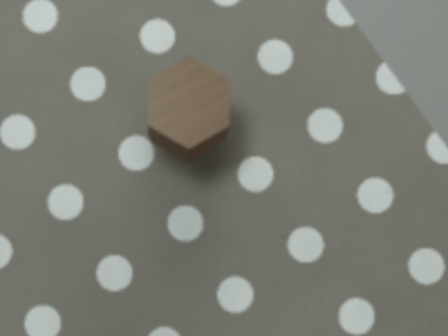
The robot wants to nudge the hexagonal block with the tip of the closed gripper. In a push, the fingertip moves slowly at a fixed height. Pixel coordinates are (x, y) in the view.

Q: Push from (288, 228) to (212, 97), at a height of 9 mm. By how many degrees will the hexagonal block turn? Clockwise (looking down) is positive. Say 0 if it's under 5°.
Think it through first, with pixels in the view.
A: In the view, it goes mostly up.
The center of mass is at (187, 110). Projected to the push's height, it's at (187, 115).
The push's line passes right of the center of mass.
Pushing up, right of the center of mass, turns it counterclockwise.
Answer: -42
